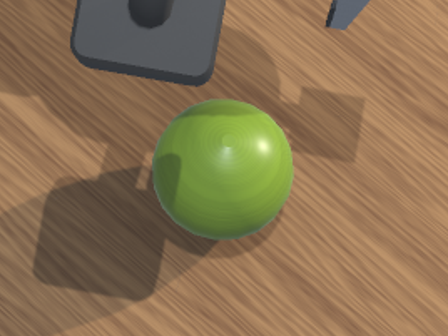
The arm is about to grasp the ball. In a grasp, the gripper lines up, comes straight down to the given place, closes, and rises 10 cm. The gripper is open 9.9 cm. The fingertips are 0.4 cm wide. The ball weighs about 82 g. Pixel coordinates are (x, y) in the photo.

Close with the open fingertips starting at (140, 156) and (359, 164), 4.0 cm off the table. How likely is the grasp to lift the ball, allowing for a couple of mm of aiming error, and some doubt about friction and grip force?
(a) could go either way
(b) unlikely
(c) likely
c
